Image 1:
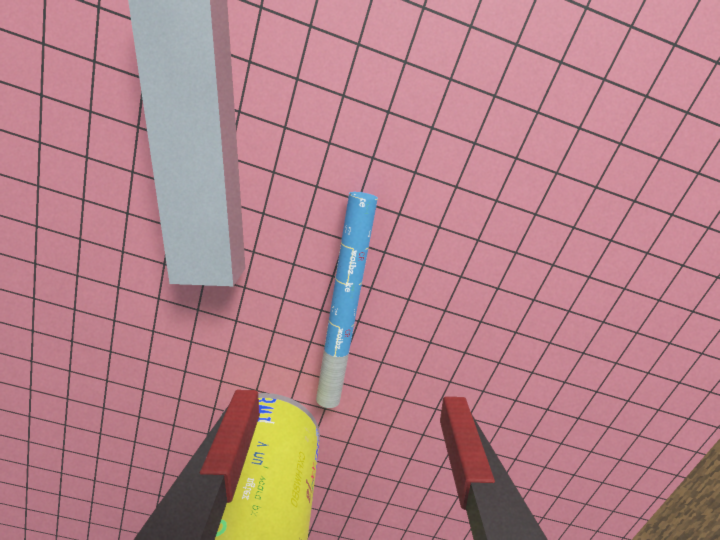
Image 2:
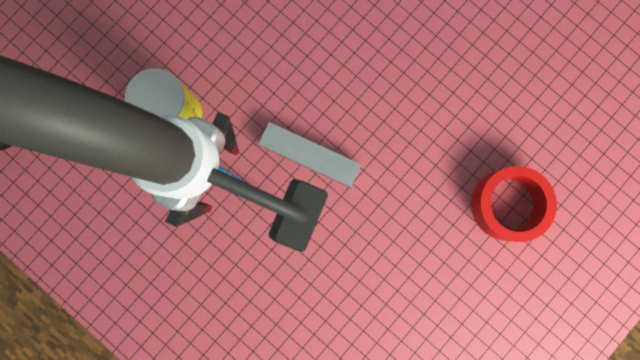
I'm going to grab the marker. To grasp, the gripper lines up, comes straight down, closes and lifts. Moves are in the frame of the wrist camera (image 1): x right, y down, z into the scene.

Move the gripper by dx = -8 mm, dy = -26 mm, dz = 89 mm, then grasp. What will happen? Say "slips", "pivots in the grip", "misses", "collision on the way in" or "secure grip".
slips

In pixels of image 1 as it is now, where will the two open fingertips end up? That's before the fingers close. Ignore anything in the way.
[281, 311] and [397, 315]
